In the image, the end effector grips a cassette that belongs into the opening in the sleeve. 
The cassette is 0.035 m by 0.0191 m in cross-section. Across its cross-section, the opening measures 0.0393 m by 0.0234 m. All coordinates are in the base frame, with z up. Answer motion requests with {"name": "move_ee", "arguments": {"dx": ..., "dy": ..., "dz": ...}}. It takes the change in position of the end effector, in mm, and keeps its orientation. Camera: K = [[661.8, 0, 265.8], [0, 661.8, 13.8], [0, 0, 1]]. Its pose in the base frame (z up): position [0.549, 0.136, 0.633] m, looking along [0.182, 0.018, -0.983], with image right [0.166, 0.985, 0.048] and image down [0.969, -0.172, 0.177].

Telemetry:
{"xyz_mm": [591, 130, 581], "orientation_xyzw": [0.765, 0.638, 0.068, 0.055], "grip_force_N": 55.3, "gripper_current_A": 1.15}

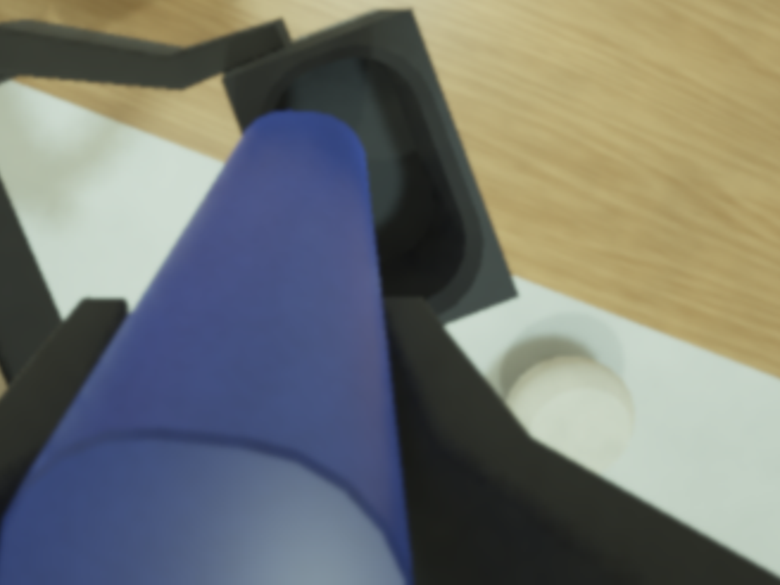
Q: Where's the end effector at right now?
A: [591, 130, 581]

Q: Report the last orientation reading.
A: [0.765, 0.638, 0.068, 0.055]

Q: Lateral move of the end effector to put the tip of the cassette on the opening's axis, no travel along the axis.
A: {"name": "move_ee", "arguments": {"dx": -3, "dy": 12, "dz": -1}}
